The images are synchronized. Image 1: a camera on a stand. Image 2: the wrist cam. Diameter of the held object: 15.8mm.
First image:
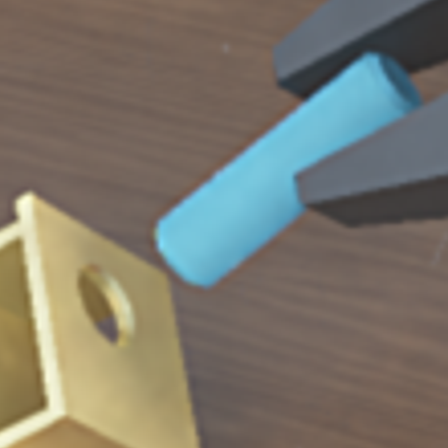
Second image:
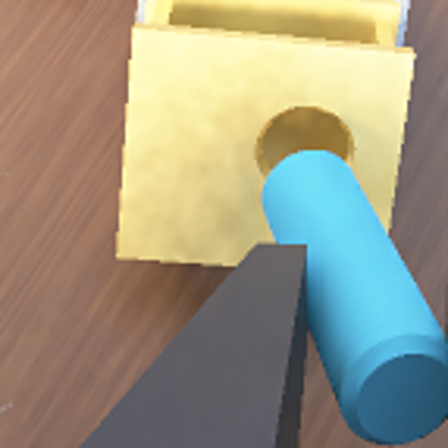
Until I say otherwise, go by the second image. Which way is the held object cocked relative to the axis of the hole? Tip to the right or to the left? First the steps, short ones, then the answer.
Tip at (307, 189)
50 mm back along its center line: (390, 366)
If it were straight, that would be at (316, 380)
The difference has a component of 75.4 px to the right
At about 7.93 px/mm, that's 75.4 / 7.93 = 9.5 mm
Its back end leans asin(9.5 / 50) = 11° that way, so its tip points to the left
So: left

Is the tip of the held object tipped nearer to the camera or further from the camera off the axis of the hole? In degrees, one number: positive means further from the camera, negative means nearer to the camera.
1

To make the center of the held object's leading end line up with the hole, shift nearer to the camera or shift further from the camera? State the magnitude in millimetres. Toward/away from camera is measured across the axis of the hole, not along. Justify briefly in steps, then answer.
The second image: tip at (307, 189), hole at (305, 151)
The first image: tip at (179, 258), hole at (106, 305)
Let g be the gap along the axis, d the offset away from the second image's camera, and s the offset to the right in the second image
s ≈ 0.0 mm
In the second image it looks 6.2 mm out along the axis: 0.44 g + 0.9 d = 6.2
In the first image it looks 16.8 mm out along the axis: 0.89 g + 0.41 d + 0.21 s = 16.8
Solving: g = 20.3 mm, d = -3.0 mm
So: further, 3.0 mm

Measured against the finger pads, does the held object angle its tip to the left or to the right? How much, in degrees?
left, 16°
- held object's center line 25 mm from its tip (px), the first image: (275, 181)
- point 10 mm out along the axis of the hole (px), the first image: (146, 284)
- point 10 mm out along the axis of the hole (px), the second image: (306, 177)
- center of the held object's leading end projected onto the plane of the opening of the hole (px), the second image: (304, 136)
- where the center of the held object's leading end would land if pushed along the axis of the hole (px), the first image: (97, 301)
